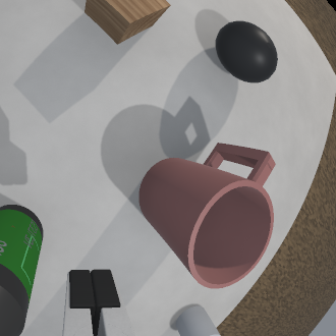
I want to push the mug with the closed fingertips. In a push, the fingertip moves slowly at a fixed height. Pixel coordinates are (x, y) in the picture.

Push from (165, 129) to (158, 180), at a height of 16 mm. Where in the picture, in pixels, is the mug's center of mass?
(200, 203)

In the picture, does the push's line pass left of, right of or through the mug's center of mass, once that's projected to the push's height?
Left of it

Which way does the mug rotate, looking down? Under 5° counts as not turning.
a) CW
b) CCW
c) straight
b
